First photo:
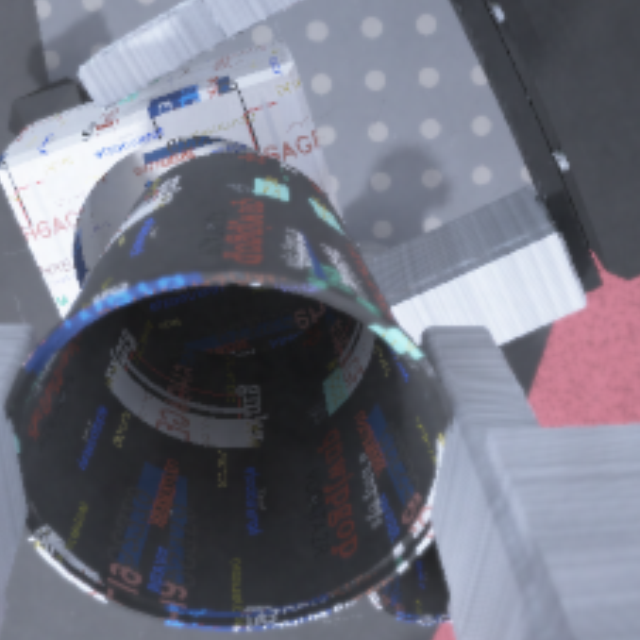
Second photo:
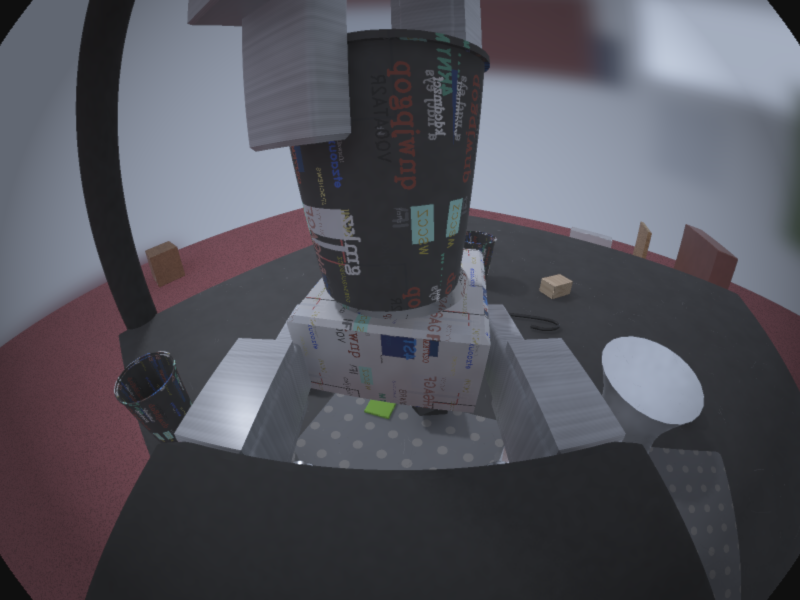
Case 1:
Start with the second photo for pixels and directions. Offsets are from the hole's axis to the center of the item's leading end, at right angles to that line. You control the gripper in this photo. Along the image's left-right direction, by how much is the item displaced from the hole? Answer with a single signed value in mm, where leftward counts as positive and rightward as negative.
+3 mm
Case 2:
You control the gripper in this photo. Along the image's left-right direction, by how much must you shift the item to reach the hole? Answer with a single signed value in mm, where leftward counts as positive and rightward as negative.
-3 mm
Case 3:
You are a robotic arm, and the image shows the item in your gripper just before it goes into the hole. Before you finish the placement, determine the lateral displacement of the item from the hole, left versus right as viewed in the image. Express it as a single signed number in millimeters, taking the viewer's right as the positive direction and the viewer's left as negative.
-3 mm
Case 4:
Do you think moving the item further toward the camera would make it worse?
Yes
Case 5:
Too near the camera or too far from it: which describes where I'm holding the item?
Too near the camera.
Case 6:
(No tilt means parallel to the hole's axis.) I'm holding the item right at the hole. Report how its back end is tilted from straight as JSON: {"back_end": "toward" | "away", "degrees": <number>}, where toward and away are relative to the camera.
{"back_end": "away", "degrees": 2}
